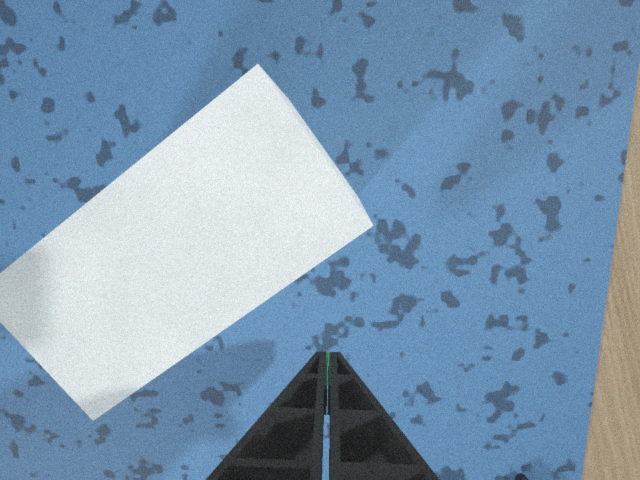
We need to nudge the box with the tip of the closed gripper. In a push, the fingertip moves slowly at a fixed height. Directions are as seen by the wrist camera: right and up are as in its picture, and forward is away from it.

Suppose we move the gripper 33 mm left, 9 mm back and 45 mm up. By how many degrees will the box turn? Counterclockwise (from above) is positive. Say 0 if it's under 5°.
12

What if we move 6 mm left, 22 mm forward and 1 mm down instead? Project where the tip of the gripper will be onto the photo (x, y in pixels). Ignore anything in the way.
(312, 350)
